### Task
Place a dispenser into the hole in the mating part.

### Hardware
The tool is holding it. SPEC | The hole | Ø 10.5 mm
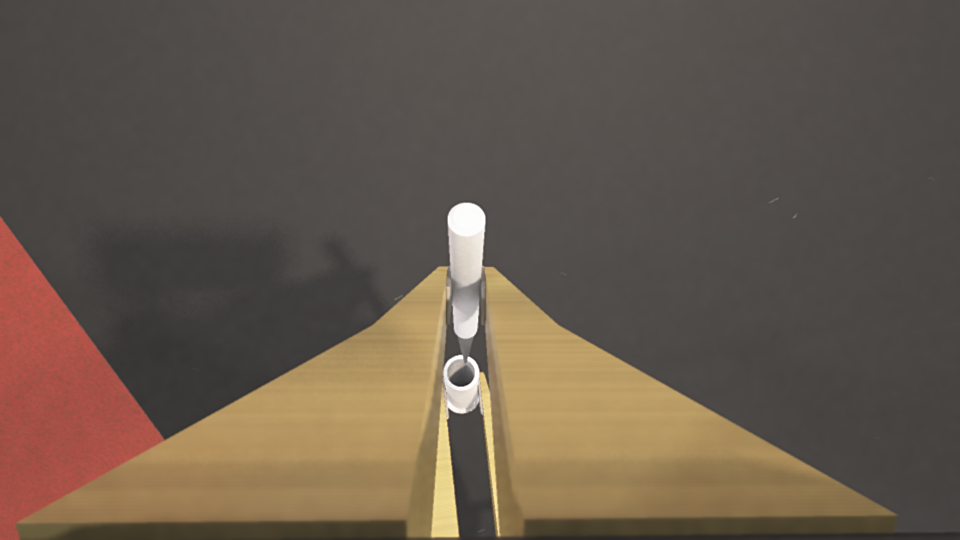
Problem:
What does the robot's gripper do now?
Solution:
It's lined up and straight, so guide it straight in.
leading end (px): (465, 361)
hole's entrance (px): (461, 372)
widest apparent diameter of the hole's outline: 29 px
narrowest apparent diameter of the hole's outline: 28 px
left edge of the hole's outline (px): (446, 372)
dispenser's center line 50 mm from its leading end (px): (465, 316)
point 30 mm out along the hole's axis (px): (460, 351)
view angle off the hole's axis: 13°
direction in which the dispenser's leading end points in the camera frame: [-0.03, 0.39, 0.92]
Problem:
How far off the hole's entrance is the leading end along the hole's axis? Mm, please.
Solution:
Hard to tell when looking along the axis: probably 8 to 30 mm. A look from the side would help.
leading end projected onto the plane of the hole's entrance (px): (465, 369)
